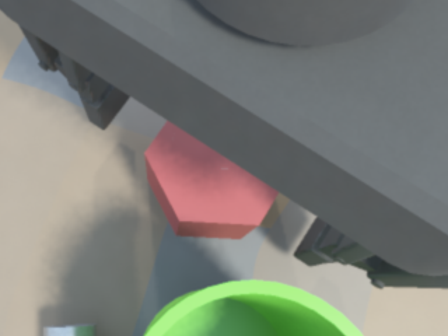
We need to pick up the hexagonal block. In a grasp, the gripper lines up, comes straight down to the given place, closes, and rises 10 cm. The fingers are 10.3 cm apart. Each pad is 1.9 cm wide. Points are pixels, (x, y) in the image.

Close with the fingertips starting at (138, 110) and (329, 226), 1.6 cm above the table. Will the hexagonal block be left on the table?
No
